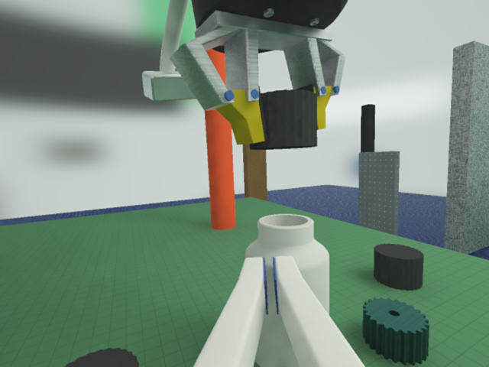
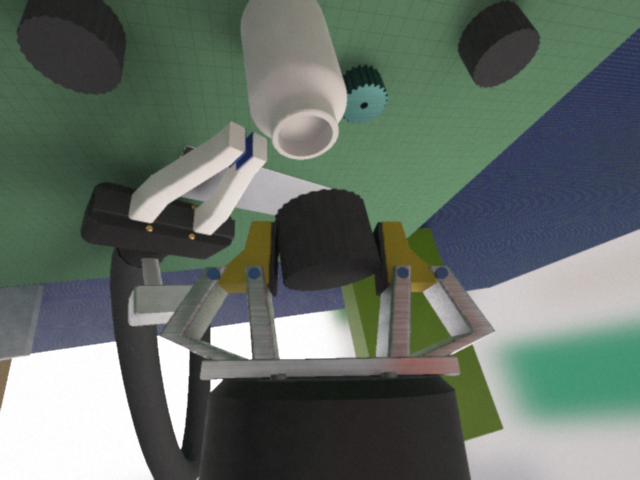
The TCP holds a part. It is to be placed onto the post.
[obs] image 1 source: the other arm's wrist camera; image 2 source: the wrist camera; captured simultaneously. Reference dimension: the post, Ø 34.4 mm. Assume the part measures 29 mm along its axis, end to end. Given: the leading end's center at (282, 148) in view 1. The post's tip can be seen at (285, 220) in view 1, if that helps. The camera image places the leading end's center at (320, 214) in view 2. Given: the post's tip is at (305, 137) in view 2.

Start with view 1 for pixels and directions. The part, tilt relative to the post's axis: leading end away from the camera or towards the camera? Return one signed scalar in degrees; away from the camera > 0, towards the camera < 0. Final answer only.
0
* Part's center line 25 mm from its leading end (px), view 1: (281, 106)
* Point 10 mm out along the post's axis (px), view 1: (284, 204)
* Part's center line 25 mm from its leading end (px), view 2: (330, 267)
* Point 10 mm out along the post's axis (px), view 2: (308, 153)
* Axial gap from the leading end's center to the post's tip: 44.7 mm
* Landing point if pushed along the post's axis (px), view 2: (304, 137)
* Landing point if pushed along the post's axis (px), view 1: (284, 220)

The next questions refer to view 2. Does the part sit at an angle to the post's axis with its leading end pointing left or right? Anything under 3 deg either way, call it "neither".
neither
